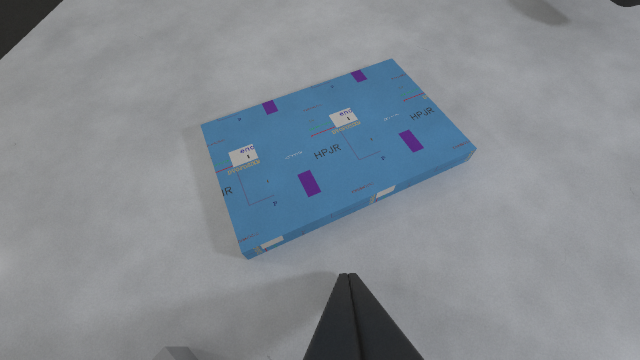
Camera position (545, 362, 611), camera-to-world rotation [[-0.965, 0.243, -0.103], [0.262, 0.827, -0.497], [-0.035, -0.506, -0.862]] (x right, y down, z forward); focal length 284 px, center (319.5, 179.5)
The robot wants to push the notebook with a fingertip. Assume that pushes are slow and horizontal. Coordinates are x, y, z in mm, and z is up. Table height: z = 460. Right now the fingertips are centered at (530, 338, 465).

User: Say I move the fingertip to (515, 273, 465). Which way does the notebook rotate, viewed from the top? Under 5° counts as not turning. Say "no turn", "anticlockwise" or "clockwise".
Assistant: no turn

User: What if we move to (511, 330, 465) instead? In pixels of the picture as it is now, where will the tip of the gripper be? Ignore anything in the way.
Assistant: (377, 256)
